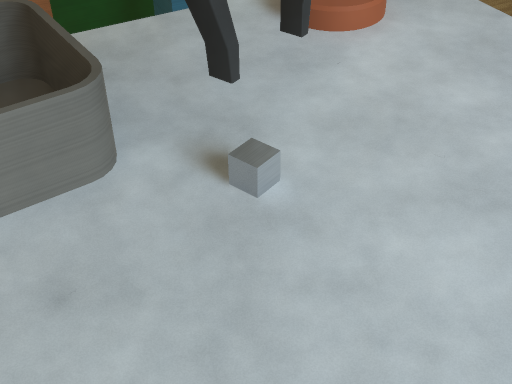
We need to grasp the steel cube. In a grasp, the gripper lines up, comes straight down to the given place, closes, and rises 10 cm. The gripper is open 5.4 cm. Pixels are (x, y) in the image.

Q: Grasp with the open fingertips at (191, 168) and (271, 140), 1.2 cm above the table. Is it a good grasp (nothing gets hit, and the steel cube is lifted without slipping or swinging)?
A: No.
